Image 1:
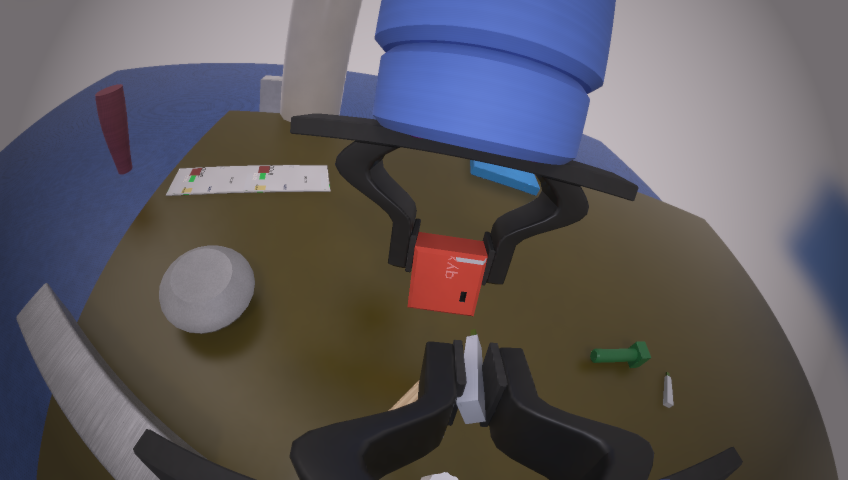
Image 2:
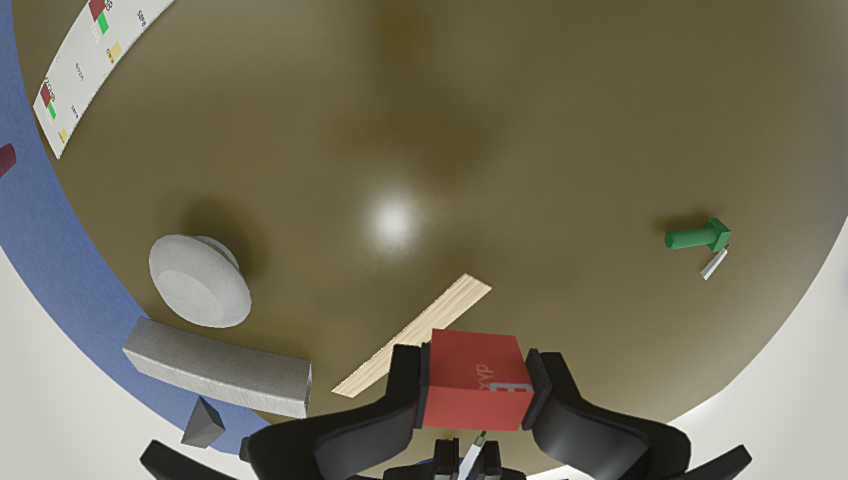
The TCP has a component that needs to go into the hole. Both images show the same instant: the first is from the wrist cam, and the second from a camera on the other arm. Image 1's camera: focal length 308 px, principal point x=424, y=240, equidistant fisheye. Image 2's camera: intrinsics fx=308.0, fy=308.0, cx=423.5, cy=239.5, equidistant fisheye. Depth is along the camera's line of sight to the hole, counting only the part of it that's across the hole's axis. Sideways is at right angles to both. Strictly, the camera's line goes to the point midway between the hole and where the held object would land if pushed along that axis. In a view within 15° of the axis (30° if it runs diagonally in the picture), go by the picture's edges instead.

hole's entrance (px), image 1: x=462, y=296
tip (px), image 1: x=474, y=333
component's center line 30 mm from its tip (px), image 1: x=471, y=409
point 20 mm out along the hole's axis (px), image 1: x=465, y=330
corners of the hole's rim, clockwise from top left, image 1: x=461, y=291, x=466, y=292, x=464, y=302, x=459, y=301
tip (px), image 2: x=483, y=433
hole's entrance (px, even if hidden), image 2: x=488, y=392
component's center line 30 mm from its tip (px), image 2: x=460, y=476
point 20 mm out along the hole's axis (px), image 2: x=475, y=432
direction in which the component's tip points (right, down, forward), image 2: [0.19, -0.95, -0.26]
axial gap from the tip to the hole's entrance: 20.6 mm
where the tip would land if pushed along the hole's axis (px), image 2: x=497, y=392
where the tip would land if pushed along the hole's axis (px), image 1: x=470, y=298

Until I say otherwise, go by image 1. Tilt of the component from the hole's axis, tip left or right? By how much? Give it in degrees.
right, 4°

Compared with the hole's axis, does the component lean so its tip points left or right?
right

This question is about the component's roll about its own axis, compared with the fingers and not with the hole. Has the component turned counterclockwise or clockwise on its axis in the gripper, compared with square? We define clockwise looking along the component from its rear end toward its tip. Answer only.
counterclockwise

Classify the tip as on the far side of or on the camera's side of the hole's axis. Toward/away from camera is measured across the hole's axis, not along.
far side

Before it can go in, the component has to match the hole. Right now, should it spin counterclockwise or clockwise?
clockwise

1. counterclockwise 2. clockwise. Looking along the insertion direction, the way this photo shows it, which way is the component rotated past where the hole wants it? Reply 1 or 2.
1

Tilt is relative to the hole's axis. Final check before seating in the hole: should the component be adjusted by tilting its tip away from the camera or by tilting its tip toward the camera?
It should be adjusted by tilting its tip 3° toward the camera.

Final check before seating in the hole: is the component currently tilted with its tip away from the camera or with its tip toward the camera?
It is tilted with its tip 3° away from the camera.

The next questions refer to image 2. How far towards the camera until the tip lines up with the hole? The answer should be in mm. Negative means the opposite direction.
1.1

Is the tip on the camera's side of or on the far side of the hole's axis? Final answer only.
far side

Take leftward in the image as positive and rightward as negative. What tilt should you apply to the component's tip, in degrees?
4°

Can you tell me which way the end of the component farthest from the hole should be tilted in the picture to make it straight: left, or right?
Right
